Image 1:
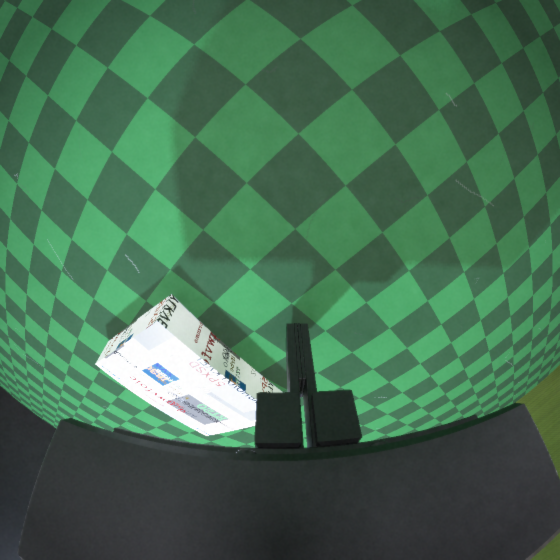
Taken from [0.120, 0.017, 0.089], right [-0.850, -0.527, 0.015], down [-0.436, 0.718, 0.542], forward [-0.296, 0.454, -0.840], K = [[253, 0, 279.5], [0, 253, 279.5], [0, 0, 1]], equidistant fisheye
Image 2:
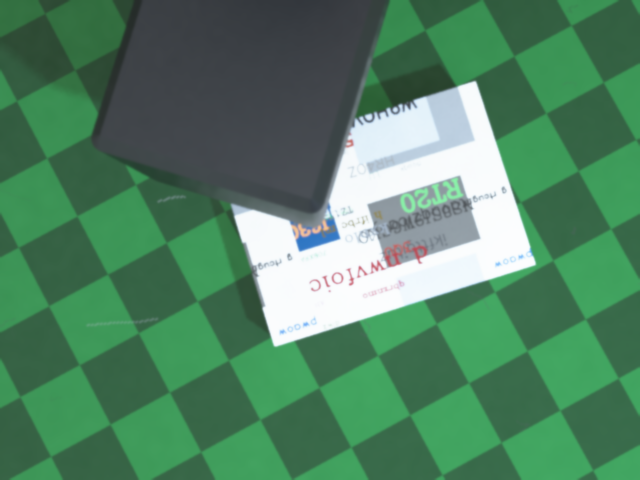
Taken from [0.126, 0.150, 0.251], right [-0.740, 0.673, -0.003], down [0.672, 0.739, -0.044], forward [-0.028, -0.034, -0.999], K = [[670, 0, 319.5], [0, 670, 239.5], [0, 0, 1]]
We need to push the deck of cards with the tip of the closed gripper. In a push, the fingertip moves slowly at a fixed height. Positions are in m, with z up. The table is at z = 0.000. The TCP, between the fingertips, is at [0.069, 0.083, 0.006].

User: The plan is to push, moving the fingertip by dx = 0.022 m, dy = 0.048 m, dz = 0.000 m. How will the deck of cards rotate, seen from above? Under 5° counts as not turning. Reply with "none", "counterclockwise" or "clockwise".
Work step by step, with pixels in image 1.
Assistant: The push goes from [296, 333] to [214, 370].
In image 1, it goes mostly left.
The center of mass is at [190, 383]. Projected to the push's height, it's at [192, 378].
The push's line passes through the center of mass.
Pushing left, through the center of mass, slides it with almost no turn.
Answer: none

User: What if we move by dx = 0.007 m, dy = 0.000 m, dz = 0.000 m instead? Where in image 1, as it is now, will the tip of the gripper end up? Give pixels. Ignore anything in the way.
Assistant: [284, 328]
